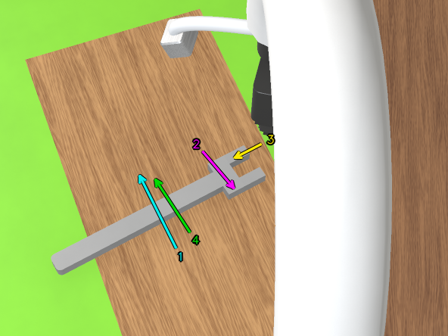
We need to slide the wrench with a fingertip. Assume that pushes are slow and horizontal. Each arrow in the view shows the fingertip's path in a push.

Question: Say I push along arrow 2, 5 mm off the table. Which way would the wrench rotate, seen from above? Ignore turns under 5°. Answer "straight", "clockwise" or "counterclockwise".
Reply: clockwise
